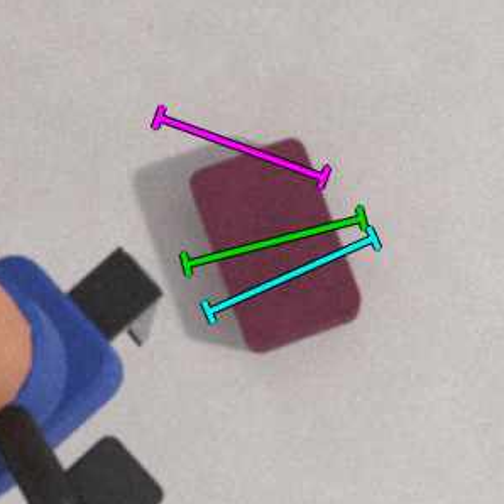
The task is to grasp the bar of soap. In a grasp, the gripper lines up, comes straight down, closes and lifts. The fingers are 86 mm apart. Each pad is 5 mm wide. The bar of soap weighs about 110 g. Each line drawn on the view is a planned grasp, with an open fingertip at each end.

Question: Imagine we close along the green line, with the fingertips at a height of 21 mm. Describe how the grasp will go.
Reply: It's held firmly, and lifts cleanly.
